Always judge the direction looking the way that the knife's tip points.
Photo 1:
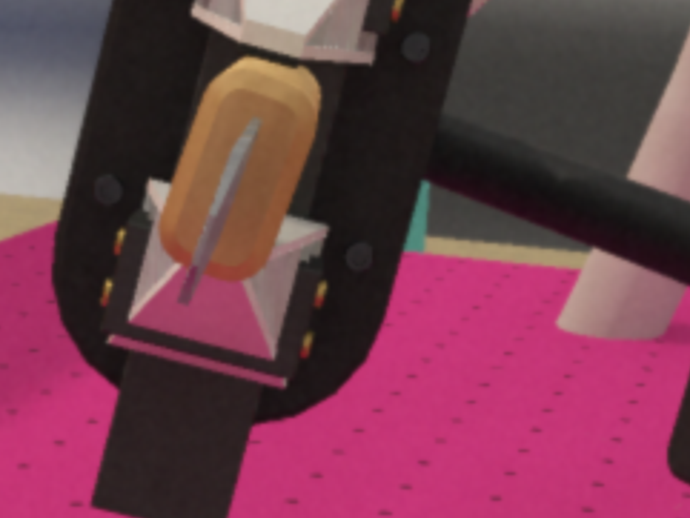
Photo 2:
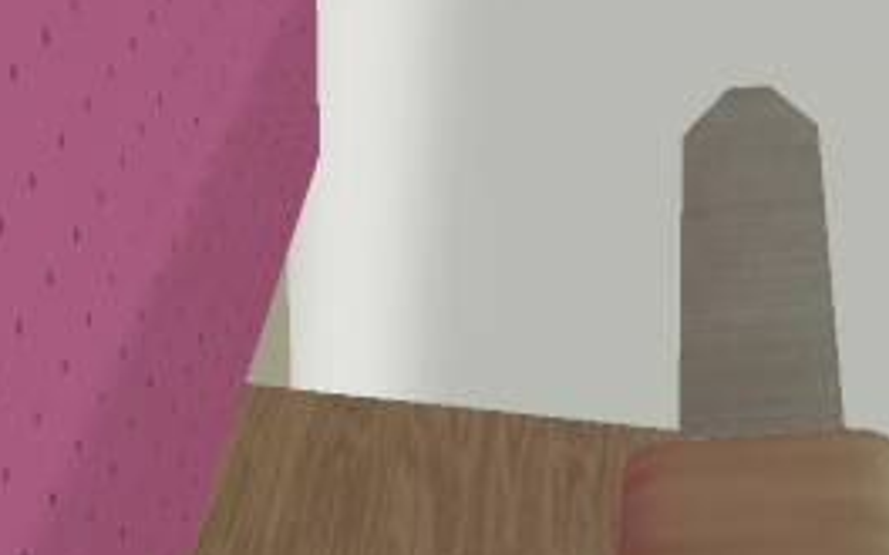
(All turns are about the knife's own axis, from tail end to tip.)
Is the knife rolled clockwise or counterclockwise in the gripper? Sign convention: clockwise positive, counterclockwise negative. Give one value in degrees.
-5
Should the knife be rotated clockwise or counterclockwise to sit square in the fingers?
Clockwise
